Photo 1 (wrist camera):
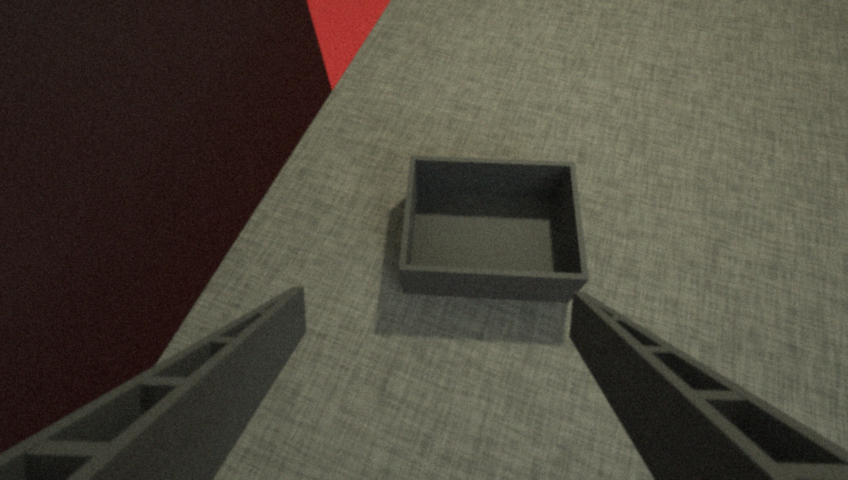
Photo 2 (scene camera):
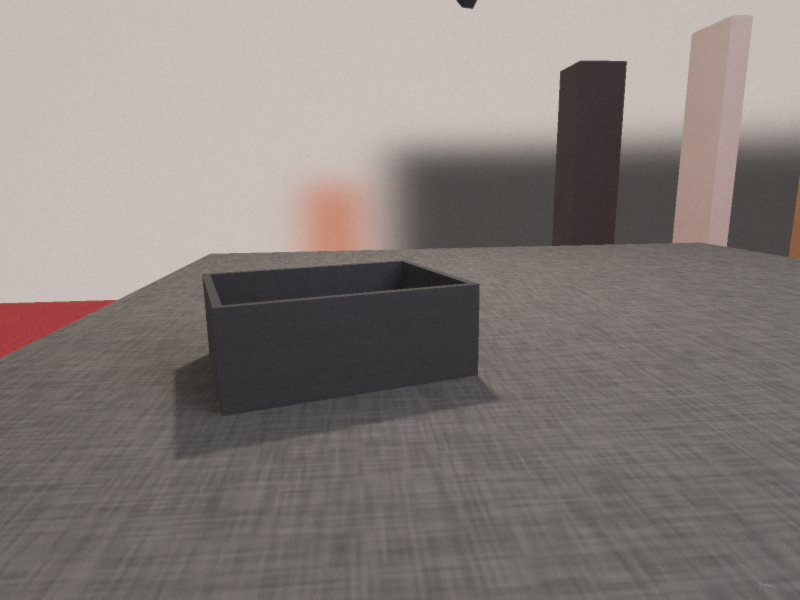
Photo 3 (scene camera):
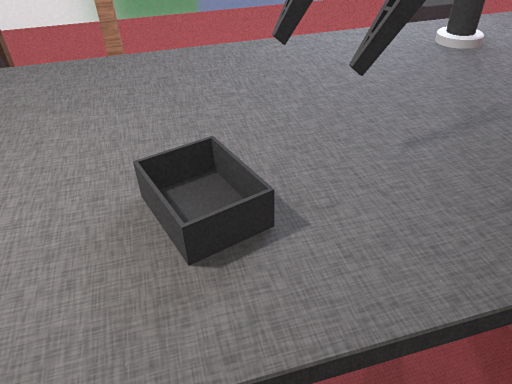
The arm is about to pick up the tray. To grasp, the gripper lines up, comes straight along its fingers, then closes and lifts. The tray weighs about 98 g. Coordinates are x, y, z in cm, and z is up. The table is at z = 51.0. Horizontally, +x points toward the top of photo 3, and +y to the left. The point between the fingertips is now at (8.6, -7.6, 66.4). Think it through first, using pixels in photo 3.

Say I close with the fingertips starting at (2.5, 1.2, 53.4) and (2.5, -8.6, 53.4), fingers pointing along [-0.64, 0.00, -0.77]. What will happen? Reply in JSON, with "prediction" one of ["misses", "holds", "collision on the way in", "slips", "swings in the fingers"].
Open fingertips: (220, 211) and (322, 209)
Their height above the table: 2.4 cm
Way in: clear.
The fingers overlap it by 3.7 cm from their tips.
Width at the pads: 2.3 cm
Once gripped, the pads press on it about 20° from head-on.
Weight: about 98 g
Center of mass: (202, 197)
The pads can hold that.
Answer: {"prediction": "holds"}
